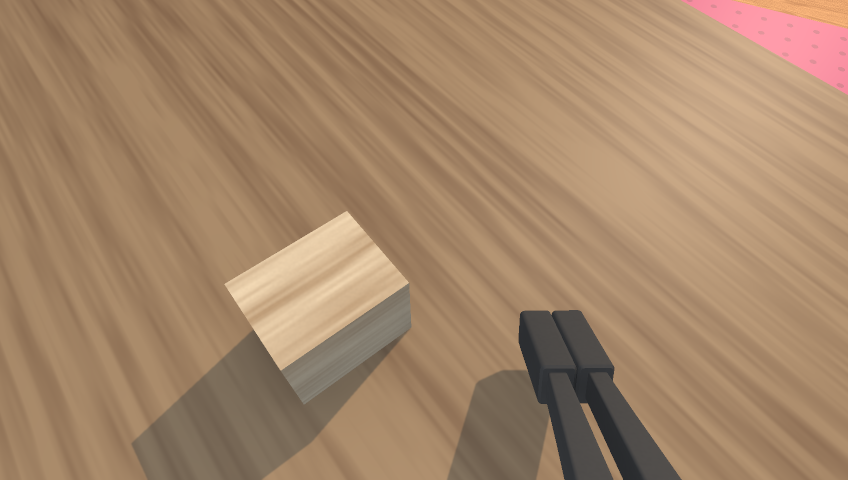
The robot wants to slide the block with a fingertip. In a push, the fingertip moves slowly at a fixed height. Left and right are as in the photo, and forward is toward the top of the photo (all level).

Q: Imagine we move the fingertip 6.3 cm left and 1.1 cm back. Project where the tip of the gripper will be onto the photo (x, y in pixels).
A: (284, 370)

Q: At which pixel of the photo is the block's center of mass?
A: (325, 307)

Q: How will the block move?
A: It slides, and turns clockwise by about 25° (seen from above).
